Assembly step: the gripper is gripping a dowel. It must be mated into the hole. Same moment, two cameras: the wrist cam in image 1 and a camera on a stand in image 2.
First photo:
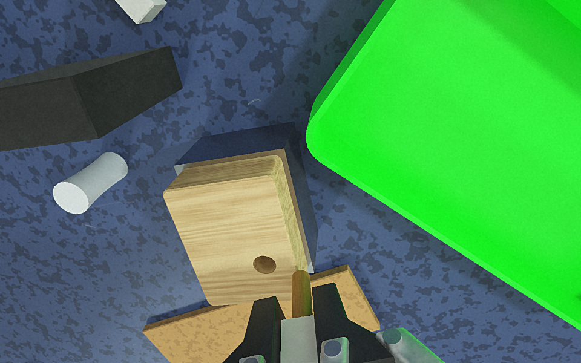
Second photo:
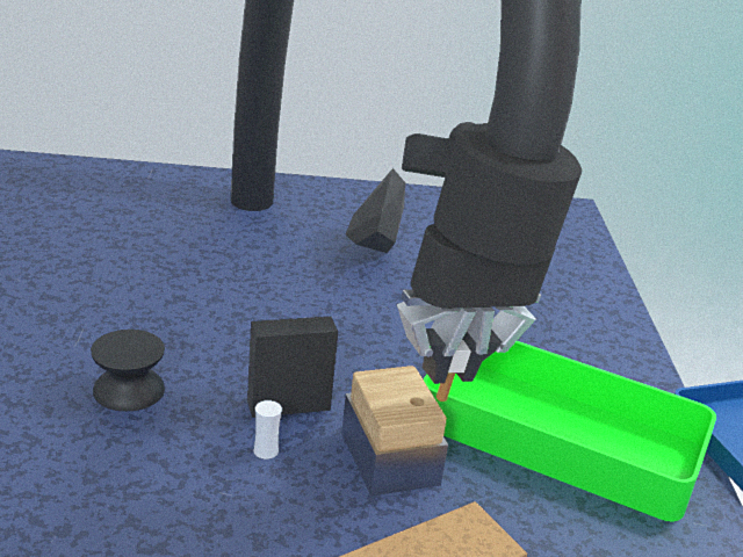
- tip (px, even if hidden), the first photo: x=300, y=275
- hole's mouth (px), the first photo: x=264, y=265
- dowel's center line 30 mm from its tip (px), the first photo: x=303, y=345
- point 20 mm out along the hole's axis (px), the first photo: x=253, y=304
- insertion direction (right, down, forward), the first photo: [0.12, -0.45, 0.88]
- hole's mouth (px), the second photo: x=417, y=401
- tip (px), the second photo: x=441, y=399
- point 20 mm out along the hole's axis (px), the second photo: x=421, y=375
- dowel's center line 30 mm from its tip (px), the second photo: x=454, y=359
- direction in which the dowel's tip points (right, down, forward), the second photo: [-0.22, 0.85, 0.47]
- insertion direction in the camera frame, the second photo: [-0.10, 0.86, 0.49]
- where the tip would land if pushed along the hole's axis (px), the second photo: x=440, y=403
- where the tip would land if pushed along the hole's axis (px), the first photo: x=301, y=269
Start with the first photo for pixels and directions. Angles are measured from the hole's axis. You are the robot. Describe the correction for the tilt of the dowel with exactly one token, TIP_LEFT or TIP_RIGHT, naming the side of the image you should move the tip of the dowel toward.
TIP_RIGHT
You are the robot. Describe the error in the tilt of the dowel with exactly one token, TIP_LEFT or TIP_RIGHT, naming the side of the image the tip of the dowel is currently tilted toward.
TIP_LEFT
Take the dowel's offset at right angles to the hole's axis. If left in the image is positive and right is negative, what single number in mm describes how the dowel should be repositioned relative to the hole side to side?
+14 mm
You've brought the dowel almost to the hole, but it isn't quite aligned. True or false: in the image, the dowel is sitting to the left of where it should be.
False
